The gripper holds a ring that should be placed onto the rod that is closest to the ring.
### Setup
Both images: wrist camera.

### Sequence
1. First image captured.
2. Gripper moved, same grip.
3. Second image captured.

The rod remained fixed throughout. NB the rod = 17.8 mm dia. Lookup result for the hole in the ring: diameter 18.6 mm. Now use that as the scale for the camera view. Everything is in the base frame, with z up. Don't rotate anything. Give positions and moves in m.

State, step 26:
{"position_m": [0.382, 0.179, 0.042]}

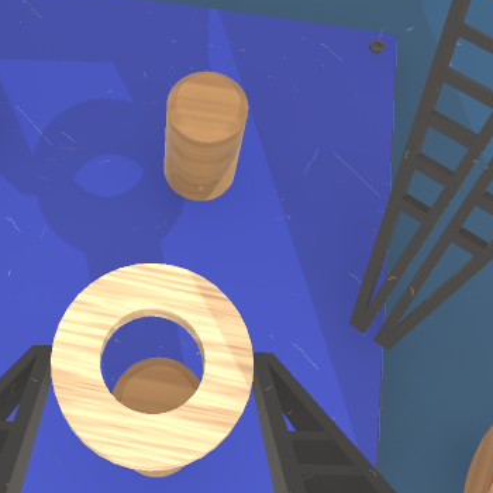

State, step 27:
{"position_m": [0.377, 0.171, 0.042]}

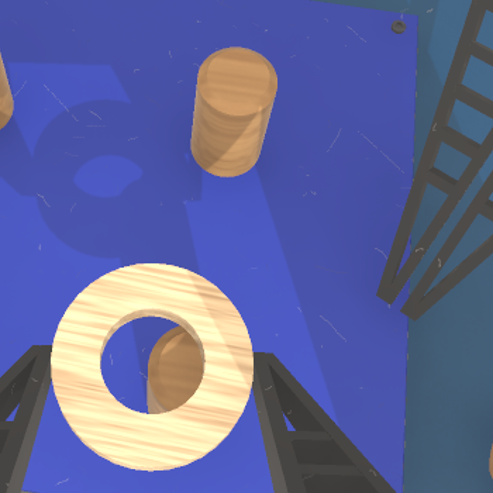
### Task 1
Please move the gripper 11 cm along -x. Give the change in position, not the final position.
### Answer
[-0.110, 0.000, 0.000]
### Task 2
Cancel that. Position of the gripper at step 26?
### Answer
[0.382, 0.179, 0.042]
